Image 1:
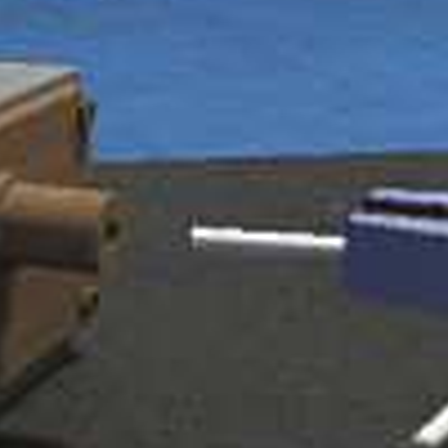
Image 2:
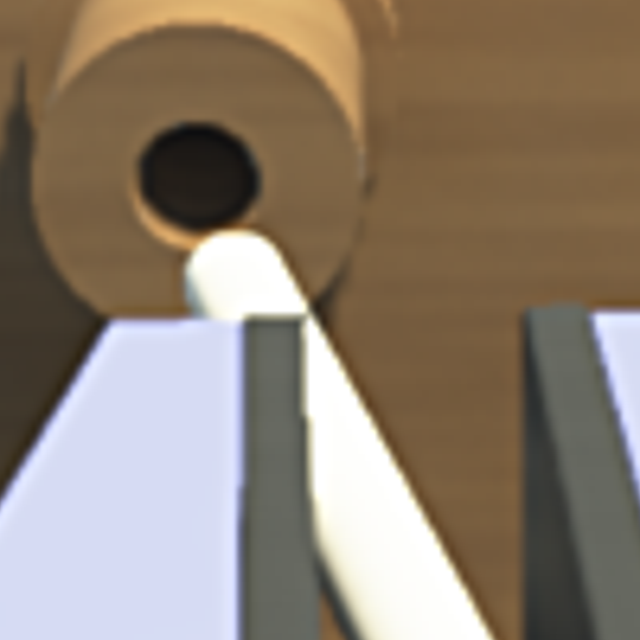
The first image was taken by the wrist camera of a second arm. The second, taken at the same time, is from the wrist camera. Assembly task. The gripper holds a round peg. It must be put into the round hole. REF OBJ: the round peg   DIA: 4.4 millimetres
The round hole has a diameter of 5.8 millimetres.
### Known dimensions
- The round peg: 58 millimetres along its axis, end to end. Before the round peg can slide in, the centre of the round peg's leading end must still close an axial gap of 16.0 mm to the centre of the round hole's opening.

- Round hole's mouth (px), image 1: (112, 234)
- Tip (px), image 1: (193, 240)
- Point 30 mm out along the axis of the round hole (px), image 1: (259, 251)
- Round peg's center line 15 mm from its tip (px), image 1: (271, 245)
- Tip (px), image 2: (233, 283)
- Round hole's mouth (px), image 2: (197, 185)
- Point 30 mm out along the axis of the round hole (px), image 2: (169, 383)
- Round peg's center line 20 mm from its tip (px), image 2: (310, 435)
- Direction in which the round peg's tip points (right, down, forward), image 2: [-0.15, -0.36, 0.92]
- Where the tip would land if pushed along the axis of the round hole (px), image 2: (242, 185)
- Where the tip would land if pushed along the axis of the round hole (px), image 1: (116, 231)
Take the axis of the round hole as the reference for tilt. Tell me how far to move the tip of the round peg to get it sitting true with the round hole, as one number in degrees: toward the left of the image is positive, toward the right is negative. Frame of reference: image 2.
-10°
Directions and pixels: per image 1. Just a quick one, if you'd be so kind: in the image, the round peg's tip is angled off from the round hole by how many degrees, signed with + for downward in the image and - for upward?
+3°
